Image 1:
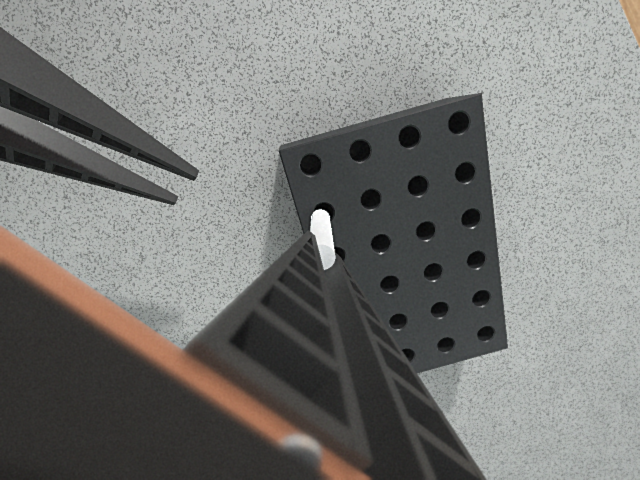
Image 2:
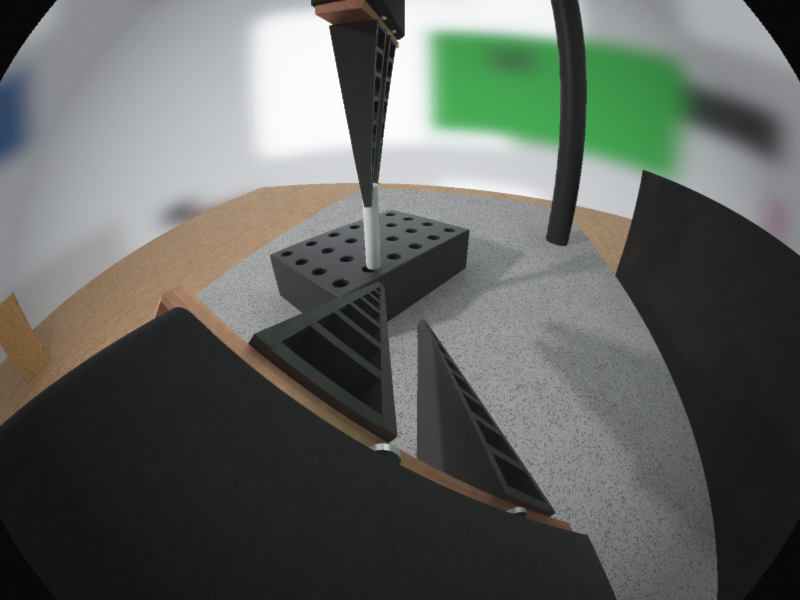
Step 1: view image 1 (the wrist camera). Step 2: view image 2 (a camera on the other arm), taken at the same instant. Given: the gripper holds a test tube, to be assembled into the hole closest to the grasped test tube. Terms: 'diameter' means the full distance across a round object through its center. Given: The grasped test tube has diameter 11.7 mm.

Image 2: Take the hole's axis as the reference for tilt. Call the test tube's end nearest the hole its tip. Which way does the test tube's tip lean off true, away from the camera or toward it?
Away

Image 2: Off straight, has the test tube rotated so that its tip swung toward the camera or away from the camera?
Away from the camera

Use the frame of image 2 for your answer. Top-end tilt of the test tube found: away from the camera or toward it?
The top end is tilted 4.2° toward the camera.

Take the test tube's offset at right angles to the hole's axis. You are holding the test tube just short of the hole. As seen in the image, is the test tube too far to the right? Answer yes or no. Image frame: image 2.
Yes
